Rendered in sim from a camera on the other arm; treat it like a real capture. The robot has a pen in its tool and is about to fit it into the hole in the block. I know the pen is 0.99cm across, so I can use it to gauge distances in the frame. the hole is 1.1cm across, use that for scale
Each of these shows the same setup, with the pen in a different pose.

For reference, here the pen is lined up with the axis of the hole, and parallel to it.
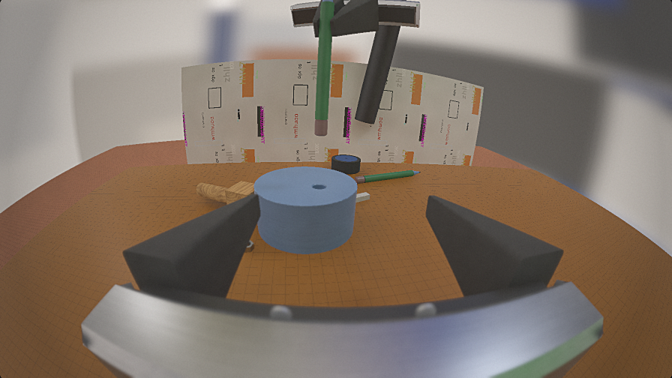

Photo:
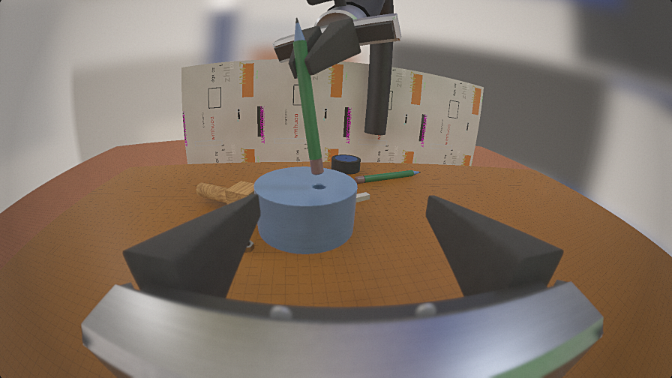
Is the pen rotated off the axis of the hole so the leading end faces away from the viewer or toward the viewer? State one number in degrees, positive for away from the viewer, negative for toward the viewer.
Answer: -3.4
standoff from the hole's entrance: 12 mm

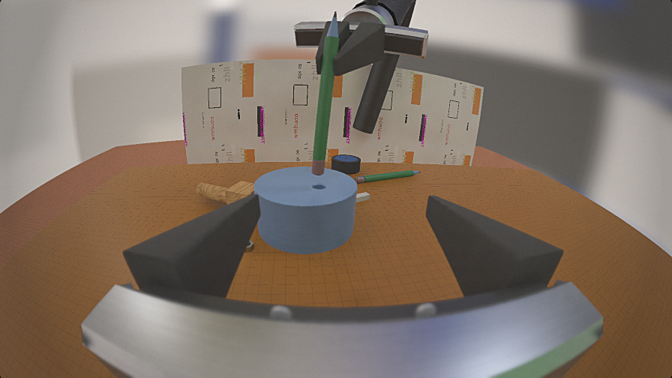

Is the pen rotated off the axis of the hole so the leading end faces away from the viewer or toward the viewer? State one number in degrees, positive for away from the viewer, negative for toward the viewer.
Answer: 2.1
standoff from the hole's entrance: 12 mm

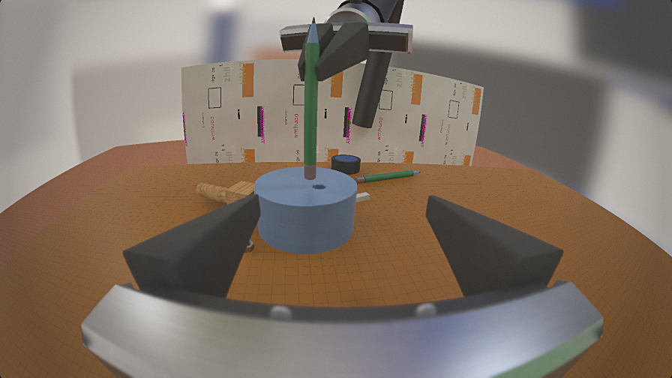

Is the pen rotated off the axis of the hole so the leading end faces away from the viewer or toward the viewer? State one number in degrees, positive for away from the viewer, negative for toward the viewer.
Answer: 2.2
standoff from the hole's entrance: 7 mm

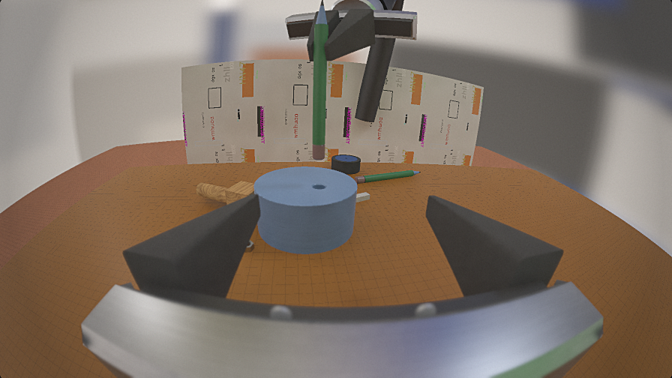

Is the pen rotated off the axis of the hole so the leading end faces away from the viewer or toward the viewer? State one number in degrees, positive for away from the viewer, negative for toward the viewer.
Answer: 2.3
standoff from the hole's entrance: 23 mm

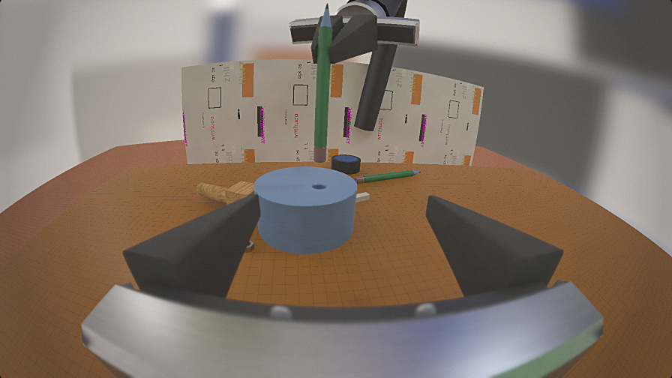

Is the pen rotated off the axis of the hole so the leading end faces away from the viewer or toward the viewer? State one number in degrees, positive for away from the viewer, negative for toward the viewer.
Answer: 0.1
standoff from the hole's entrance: 21 mm

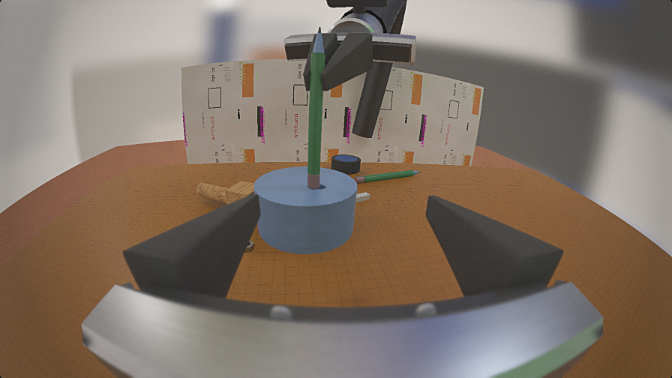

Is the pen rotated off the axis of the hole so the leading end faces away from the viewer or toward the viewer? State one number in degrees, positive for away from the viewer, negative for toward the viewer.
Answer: 0.0
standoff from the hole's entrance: 0 mm

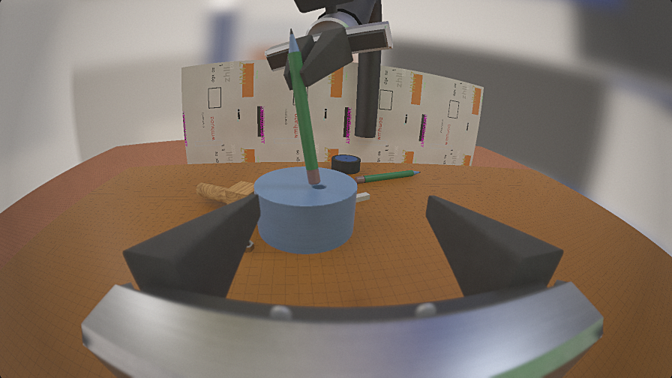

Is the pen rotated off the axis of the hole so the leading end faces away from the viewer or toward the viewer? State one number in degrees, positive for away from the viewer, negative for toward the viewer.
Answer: -3.5
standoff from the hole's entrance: 3 mm
